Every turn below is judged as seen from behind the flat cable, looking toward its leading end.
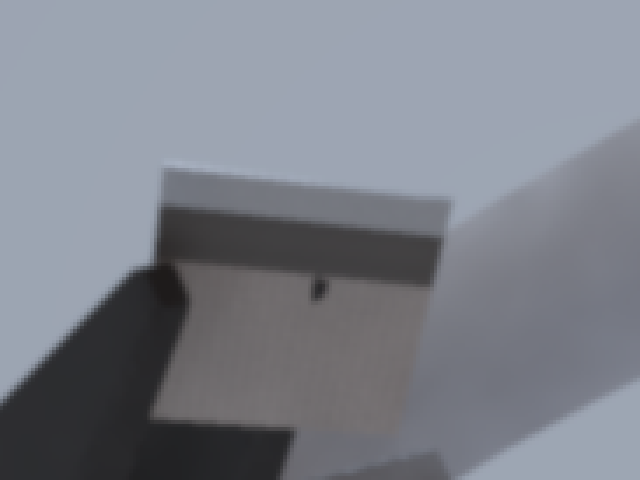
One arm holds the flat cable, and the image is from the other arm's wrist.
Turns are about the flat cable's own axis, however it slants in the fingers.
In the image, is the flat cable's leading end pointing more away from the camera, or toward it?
toward

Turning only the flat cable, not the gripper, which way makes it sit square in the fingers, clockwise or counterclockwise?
clockwise

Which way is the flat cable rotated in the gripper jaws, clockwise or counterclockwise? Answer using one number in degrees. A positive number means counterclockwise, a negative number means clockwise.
26
